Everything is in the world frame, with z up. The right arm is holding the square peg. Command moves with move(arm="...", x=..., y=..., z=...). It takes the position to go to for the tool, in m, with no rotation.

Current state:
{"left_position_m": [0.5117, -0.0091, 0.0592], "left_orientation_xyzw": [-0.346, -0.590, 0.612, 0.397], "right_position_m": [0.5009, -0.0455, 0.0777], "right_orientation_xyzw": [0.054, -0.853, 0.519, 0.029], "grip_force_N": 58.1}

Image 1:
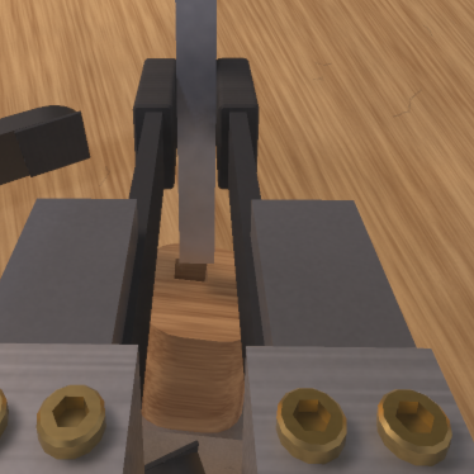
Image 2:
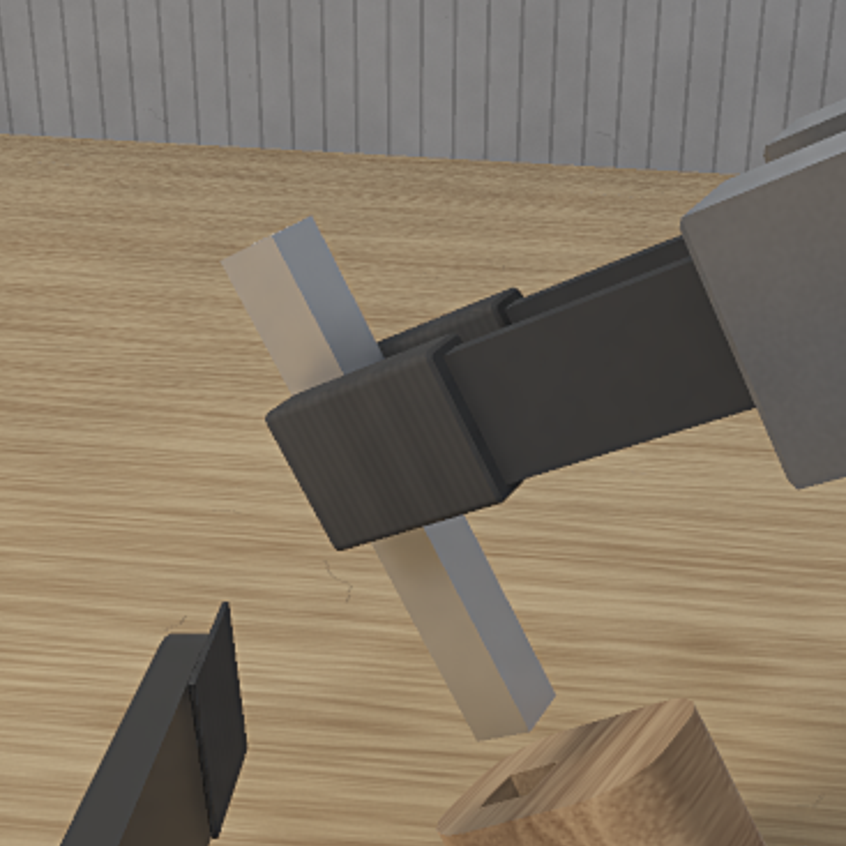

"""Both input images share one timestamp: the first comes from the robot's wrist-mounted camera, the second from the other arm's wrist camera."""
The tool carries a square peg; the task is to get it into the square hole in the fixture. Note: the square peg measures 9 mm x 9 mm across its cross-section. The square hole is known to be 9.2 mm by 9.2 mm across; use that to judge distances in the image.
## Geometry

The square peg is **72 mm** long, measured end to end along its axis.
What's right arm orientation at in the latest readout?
[0.054, -0.853, 0.519, 0.029]
